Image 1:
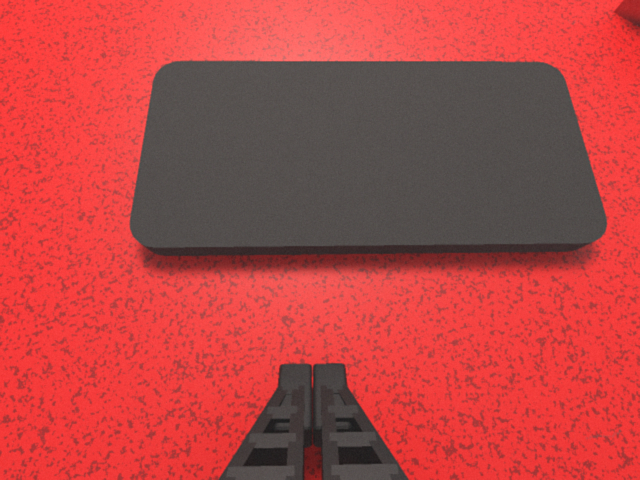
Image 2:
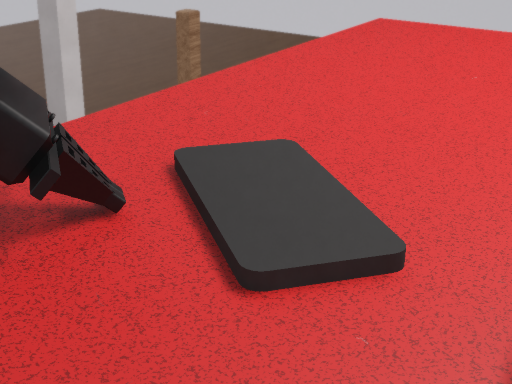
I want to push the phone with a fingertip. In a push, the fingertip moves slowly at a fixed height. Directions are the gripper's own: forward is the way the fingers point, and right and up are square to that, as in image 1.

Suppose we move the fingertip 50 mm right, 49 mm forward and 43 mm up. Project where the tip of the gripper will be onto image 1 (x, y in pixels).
(451, 177)

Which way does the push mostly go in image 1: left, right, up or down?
up

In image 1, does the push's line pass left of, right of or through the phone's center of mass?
Right of it

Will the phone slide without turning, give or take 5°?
No

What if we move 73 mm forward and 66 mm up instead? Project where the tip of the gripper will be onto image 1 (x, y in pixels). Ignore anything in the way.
(311, 99)

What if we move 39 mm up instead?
(312, 260)

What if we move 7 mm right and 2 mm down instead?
(335, 377)

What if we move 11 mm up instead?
(312, 345)

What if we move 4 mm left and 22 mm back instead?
(295, 445)
